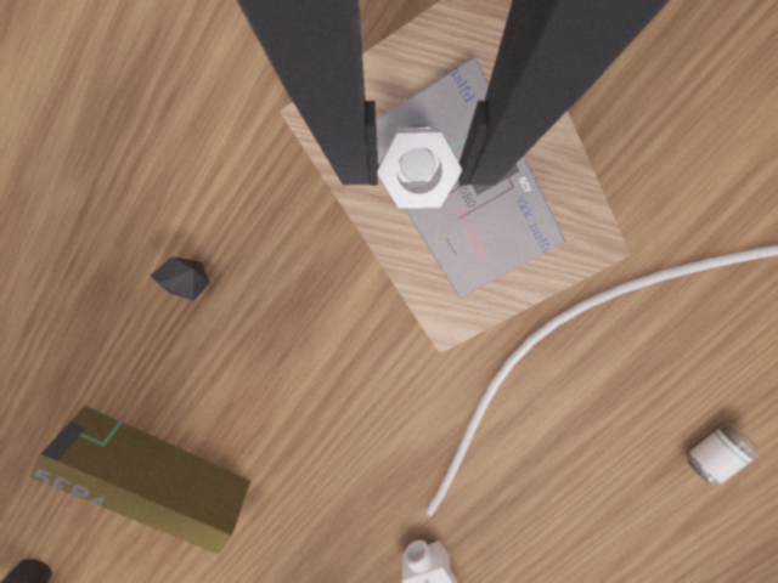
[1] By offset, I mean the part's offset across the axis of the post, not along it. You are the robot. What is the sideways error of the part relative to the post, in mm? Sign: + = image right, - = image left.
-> -1.4 mm
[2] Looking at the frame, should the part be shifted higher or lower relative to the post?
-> Lower
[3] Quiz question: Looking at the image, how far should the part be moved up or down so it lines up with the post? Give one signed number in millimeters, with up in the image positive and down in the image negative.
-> -4.1 mm
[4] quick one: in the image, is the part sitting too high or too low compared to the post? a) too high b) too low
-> a
